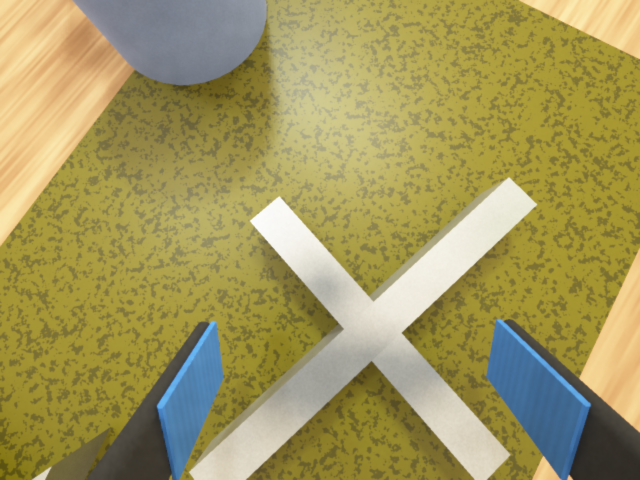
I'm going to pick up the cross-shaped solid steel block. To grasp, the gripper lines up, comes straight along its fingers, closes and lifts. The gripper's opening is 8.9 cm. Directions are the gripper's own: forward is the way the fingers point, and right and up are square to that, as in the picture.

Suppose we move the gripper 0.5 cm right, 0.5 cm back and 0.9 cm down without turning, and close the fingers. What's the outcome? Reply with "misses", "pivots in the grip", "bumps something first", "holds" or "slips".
misses

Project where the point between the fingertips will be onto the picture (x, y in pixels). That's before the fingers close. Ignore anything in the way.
[371, 382]

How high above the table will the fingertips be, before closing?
3.4 cm
